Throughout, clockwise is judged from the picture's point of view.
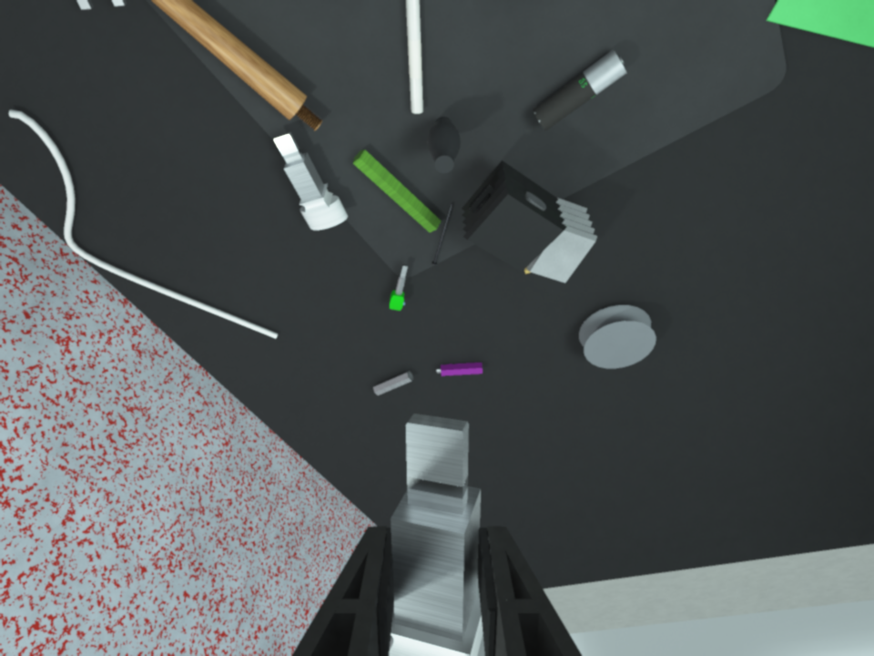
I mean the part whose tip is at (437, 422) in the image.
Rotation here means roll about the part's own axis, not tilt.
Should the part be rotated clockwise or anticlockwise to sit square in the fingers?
anticlockwise
